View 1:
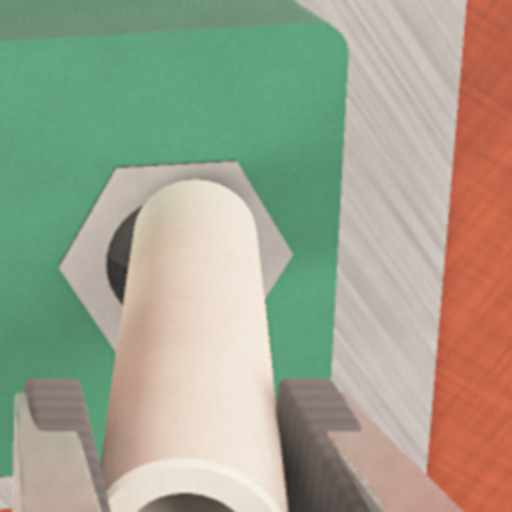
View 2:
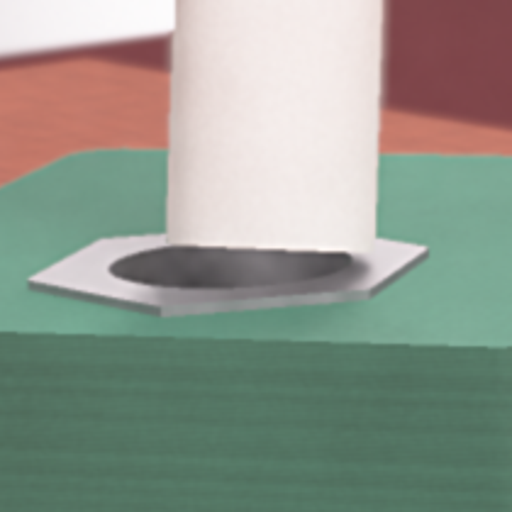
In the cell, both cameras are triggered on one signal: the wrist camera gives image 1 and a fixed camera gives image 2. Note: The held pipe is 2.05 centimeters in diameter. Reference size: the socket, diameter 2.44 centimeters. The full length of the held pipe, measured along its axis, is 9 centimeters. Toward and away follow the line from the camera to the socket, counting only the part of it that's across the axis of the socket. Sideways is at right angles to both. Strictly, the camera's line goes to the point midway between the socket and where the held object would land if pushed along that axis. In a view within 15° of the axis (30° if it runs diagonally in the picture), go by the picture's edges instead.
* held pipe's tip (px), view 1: (194, 237)
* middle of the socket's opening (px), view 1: (175, 261)
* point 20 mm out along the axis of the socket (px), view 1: (199, 309)
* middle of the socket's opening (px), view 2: (230, 263)
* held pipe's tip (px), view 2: (270, 248)
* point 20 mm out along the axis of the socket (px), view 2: (220, 63)
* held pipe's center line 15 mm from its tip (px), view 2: (275, 95)
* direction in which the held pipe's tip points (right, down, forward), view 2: [-0.04, 1.00, 0.09]
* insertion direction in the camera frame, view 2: [0.02, 0.96, 0.28]
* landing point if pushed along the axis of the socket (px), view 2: (271, 270)
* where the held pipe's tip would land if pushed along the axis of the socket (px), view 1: (192, 232)
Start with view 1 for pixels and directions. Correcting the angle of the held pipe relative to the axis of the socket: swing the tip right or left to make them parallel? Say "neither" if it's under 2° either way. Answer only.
left
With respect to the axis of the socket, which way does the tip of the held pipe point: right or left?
right
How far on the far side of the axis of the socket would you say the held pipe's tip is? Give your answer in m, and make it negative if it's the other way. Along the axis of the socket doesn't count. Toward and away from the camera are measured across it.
-0.004
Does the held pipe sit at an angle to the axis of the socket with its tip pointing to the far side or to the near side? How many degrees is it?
6° to the far side
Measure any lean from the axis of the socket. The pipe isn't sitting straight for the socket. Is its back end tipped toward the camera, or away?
Toward
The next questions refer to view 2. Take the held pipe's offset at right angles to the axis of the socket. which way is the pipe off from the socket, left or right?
right
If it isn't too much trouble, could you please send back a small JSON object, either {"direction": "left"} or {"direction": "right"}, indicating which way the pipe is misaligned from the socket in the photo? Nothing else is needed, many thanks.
{"direction": "right"}
